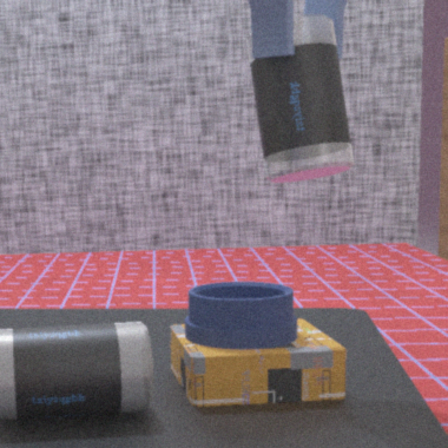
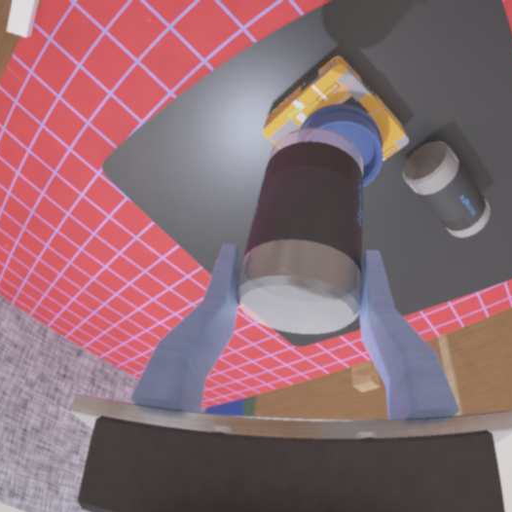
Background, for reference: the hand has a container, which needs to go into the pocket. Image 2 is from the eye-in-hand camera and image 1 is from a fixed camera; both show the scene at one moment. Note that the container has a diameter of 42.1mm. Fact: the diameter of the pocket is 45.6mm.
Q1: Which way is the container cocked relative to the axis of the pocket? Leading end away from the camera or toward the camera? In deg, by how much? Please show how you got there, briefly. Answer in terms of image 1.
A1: If it were straight, the container would be seen about 87° from end-on
It's seen about 97° from end-on
Its back end leans 97 - 87 = 10° away from the camera, so its leading end points toward the camera
So: 10° toward

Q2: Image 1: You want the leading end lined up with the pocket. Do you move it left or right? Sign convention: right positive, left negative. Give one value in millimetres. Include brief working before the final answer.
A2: Leading end at x=310, y=174, pocket at x=240, y=289
Gap along the axis ≈ 57.6 mm
Pushed straight in, it lands at x=309, y=289
Its miss has a component of 69.3 px right
Scale that way ≈ 2.02 px/mm
Offset = 69.3 / 2.02 = 34.3 mm
So: -34.3

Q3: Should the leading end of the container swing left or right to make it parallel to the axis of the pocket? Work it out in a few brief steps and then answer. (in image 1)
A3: Leading end at x=310, y=174
50 mm back along its center line: x=295, y=75
If it were straight, that would be at x=310, y=70
The difference has a component of 14.4 px left
At about 2.12 px/mm, that's 14.4 / 2.12 = 6.8 mm
Its back end leans asin(6.8 / 50) = 8° that way, so its leading end points right
So: Left
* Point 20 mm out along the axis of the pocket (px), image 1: x=239, y=251
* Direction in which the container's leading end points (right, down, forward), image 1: [0.13, 0.99, -0.04]
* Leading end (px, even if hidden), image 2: x=316, y=162
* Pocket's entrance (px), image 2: x=341, y=159
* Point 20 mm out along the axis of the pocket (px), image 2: x=343, y=175
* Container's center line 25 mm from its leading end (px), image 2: x=310, y=203
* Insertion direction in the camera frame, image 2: [0.02, -0.75, 0.66]
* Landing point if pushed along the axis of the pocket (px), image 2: x=315, y=114
